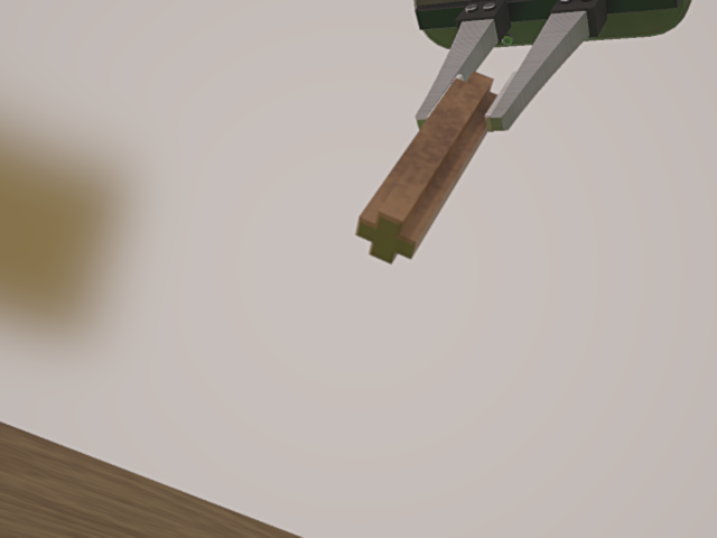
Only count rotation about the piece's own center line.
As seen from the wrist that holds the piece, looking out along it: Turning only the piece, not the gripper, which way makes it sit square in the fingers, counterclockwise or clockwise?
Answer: Clockwise
